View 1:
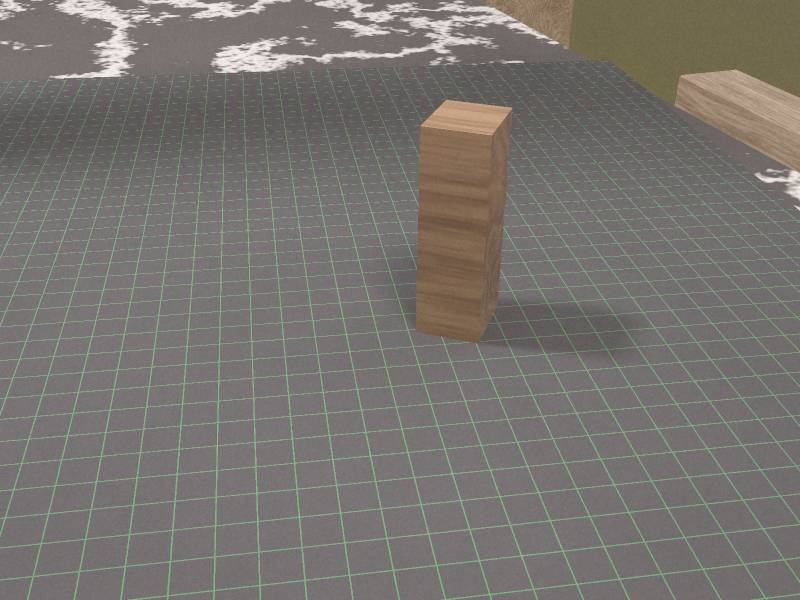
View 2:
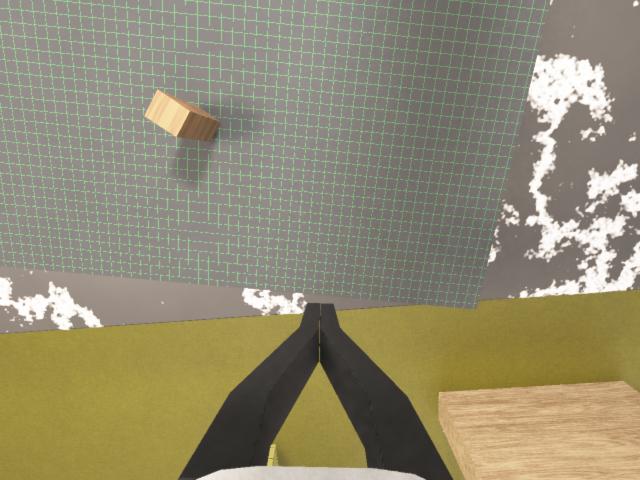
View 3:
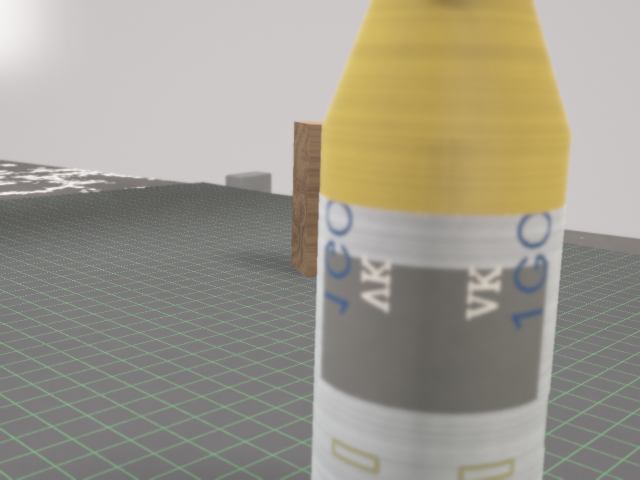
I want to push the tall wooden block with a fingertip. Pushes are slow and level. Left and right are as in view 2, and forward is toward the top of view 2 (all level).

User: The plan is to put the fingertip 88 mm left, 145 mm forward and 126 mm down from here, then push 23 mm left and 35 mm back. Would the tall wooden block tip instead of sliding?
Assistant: Yes.
